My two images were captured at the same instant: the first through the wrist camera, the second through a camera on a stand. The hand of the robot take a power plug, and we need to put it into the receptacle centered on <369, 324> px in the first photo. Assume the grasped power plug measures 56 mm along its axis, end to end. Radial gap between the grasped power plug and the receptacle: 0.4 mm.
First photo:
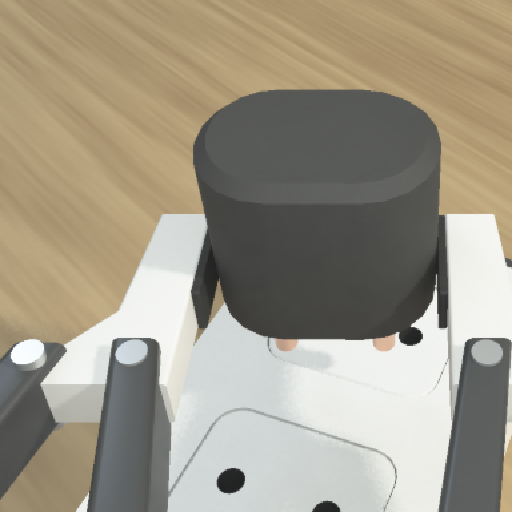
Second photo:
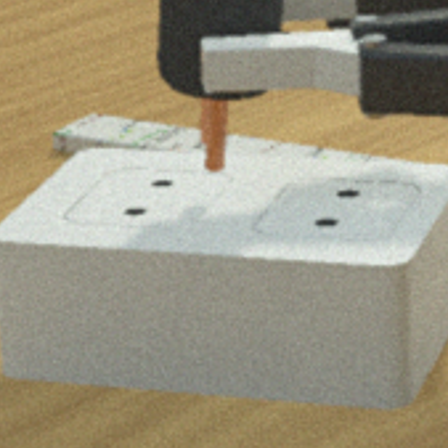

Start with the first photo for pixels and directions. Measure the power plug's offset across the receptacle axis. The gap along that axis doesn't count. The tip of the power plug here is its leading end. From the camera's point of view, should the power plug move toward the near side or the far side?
Toward the far side.
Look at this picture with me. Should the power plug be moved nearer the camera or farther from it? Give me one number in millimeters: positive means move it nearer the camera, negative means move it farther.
-13 mm
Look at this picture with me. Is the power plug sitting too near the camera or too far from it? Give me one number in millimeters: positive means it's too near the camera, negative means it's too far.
+13 mm
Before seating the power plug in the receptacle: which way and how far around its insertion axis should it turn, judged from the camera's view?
clockwise 20.2°
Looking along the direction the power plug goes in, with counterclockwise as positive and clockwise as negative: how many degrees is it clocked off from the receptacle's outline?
20.2°
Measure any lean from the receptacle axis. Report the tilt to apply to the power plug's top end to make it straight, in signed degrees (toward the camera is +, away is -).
-5.6°
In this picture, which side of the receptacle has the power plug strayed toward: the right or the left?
It has strayed toward the left.
